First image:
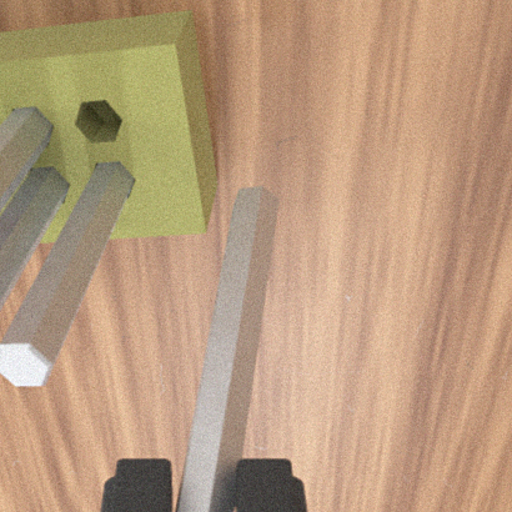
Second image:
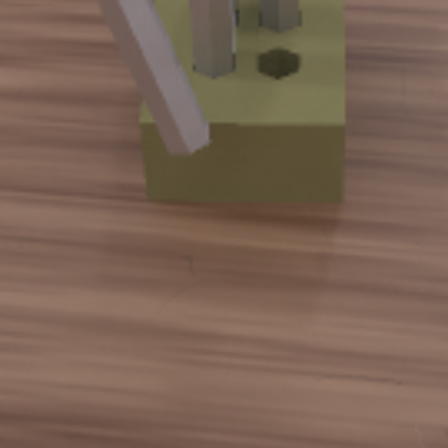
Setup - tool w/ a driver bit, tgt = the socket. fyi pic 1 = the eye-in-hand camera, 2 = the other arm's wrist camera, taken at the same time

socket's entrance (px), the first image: [98, 122]
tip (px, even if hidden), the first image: [256, 199]
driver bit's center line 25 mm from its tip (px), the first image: [236, 320]
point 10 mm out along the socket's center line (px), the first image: [83, 146]
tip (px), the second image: [190, 141]
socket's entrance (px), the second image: [278, 63]
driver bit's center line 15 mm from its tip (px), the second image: [157, 71]
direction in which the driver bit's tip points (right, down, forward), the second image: [0.33, 0.74, 0.59]
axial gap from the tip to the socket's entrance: 6 mm
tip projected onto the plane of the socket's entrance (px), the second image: [192, 168]
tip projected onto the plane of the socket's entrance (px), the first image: [259, 182]
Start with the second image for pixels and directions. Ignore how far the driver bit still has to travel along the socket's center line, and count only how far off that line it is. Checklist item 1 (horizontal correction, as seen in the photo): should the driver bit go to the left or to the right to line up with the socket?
Right
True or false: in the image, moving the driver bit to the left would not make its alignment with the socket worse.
False
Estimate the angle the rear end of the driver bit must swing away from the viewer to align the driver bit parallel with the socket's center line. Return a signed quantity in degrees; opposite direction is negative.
-7
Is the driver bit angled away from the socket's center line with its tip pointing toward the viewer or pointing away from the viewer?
toward
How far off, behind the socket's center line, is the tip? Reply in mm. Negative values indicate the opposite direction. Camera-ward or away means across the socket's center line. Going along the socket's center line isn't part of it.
-26
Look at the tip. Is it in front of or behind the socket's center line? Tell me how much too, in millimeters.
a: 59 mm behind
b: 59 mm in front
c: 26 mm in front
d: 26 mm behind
c
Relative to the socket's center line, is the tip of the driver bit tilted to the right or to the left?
right
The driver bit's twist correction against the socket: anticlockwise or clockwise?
The twist correction is clockwise.
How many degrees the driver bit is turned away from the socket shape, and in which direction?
8° counterclockwise
